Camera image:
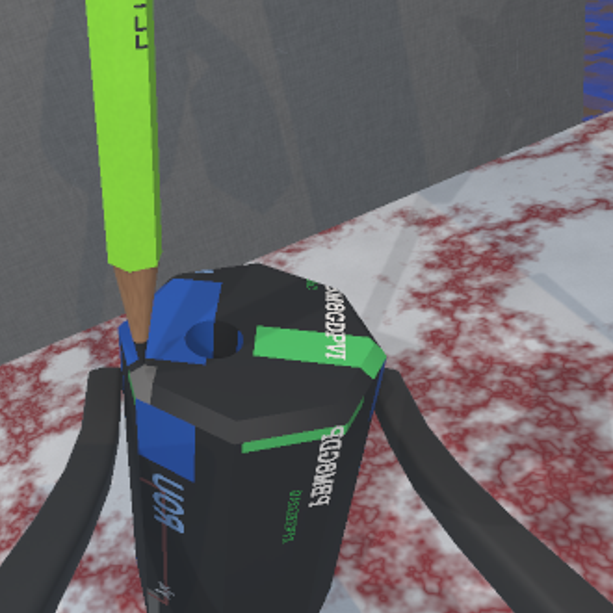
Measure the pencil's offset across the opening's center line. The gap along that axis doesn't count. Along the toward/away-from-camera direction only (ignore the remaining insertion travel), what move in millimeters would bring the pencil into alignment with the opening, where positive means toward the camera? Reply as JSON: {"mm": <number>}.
{"mm": -9}
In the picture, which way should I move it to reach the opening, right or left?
right
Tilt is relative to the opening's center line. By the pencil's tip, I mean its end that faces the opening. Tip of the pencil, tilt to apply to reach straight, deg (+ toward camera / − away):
-5°
